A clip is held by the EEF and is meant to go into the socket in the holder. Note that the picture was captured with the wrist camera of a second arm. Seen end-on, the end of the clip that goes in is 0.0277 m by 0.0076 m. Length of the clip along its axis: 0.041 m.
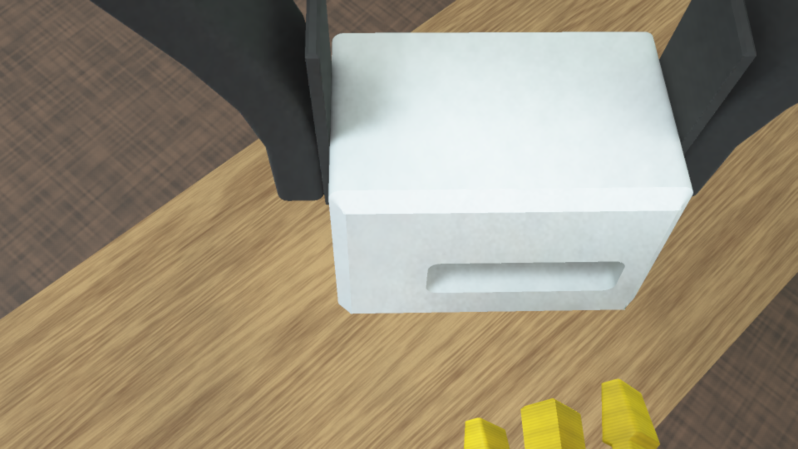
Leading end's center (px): [550, 408]
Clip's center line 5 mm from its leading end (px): [554, 442]
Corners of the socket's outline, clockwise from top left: [428, 263], [627, 261], [613, 290], [425, 292]
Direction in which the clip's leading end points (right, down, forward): [-0.03, -0.84, 0.54]
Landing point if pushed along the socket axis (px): [535, 293]

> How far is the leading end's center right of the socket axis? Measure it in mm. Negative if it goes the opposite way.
1.5

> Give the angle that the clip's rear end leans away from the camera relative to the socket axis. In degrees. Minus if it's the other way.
-1

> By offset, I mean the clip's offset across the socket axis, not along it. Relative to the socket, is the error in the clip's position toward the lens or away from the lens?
Away from the lens

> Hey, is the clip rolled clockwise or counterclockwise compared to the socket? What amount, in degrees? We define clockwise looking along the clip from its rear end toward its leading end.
Counterclockwise, 39°

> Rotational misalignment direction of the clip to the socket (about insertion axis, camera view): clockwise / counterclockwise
counterclockwise

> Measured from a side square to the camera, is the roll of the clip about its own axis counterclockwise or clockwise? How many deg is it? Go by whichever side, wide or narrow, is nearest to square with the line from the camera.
Counterclockwise, 27°
